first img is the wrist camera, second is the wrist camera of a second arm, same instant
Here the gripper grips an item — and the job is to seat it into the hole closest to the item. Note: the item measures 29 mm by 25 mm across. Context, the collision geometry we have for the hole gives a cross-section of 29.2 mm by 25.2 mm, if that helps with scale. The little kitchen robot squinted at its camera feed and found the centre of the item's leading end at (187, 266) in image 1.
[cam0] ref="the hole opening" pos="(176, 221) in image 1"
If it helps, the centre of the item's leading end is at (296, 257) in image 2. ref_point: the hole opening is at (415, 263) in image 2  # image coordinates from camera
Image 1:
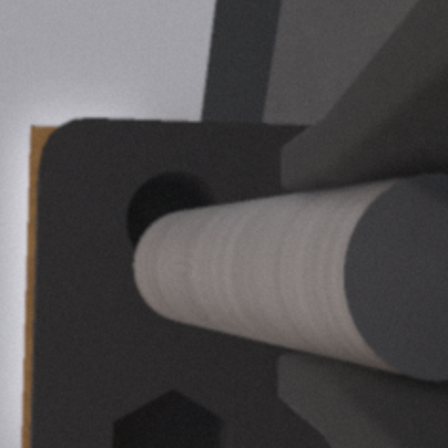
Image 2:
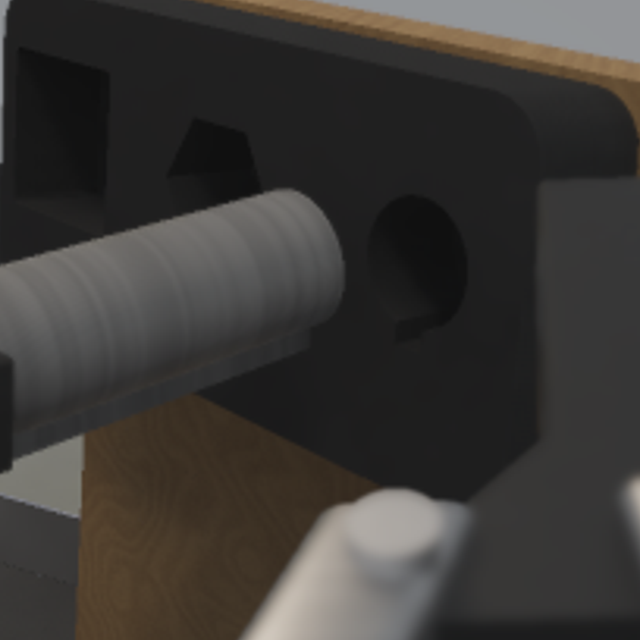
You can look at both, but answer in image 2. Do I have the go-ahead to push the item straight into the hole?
No. Swing the item's rear end 7° up in the image and 3° toward the camera, pivoting on its tip. Shift the item 0.005 m down in the image and 0.010 m toward the camera. Then push it straight in.
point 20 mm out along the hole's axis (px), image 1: (192, 217)
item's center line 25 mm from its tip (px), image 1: (227, 268)
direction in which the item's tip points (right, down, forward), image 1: [-0.19, 0.03, 0.98]
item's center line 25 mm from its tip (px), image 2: (182, 294)
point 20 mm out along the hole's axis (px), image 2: (336, 277)
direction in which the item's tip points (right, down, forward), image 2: [0.70, -0.25, 0.67]
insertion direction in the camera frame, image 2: [0.69, -0.13, 0.72]
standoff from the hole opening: 0.020 m
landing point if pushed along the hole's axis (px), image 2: (373, 245)
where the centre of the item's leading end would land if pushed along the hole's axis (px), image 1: (172, 266)
